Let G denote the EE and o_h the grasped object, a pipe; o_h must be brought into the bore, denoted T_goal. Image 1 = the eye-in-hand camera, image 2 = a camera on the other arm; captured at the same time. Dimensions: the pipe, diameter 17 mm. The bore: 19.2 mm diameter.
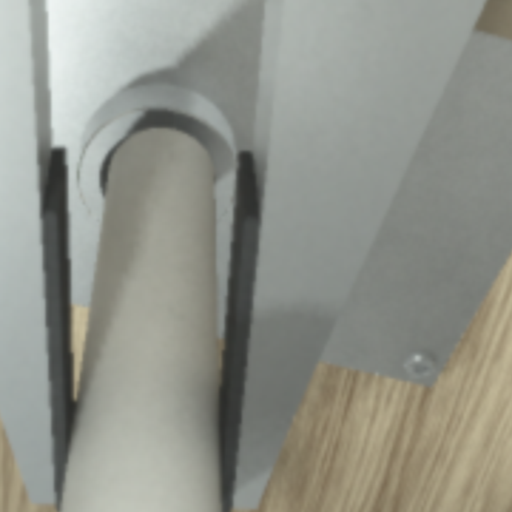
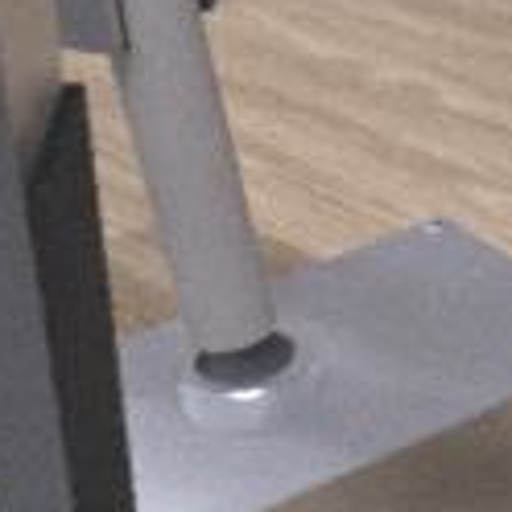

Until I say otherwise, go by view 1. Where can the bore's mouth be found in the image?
(157, 180)
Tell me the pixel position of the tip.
(161, 178)
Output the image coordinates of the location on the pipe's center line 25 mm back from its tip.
(156, 257)
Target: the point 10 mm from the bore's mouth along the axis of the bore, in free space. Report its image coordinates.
(156, 213)
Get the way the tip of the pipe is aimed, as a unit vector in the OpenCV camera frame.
[0.03, -0.60, 0.80]
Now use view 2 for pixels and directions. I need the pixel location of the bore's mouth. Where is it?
(245, 356)
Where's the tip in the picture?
(231, 328)
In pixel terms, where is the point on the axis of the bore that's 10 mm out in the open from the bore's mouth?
(237, 310)
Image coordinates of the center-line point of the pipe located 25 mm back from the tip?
(200, 208)
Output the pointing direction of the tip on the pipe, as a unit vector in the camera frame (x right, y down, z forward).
[0.16, 0.82, 0.56]
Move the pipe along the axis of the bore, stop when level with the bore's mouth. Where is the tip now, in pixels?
(236, 349)
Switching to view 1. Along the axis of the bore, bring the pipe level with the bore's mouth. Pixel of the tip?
(161, 162)
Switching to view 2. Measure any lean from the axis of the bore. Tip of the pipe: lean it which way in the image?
Left
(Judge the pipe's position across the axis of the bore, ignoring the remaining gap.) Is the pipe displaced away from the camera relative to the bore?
Yes
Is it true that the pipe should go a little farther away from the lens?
No
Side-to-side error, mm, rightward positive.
-1.5 mm
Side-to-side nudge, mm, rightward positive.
1.5 mm
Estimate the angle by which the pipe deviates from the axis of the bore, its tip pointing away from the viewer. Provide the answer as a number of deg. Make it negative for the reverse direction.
-3
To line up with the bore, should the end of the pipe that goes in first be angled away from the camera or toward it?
away
